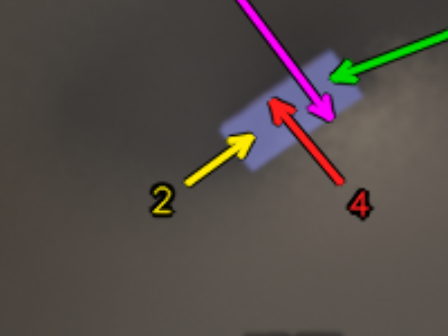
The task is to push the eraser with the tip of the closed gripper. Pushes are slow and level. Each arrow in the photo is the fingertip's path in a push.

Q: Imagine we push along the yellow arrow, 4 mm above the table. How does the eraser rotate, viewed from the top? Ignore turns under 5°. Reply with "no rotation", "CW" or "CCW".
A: no rotation

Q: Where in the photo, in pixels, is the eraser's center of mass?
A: (290, 109)

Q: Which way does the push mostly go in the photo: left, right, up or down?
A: right
